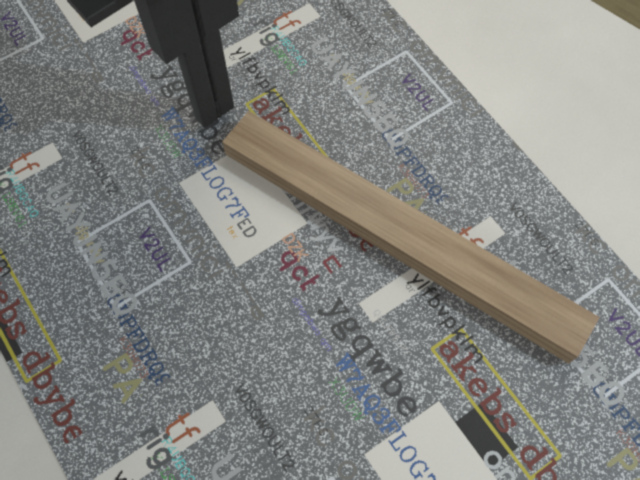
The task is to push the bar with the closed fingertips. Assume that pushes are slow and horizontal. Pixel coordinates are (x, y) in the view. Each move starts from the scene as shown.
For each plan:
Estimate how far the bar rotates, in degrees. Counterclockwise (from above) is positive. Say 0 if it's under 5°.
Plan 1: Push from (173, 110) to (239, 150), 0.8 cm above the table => 0
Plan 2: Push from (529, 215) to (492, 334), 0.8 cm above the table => -21
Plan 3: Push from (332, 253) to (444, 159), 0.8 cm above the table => -38
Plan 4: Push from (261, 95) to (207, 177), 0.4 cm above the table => 17
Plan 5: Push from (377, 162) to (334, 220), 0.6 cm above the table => 20
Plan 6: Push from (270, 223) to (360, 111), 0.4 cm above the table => -35
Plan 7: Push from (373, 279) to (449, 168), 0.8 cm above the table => 31
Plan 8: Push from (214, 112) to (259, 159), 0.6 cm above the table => 0
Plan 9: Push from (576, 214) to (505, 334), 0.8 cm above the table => -19
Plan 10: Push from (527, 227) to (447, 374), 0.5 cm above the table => -34
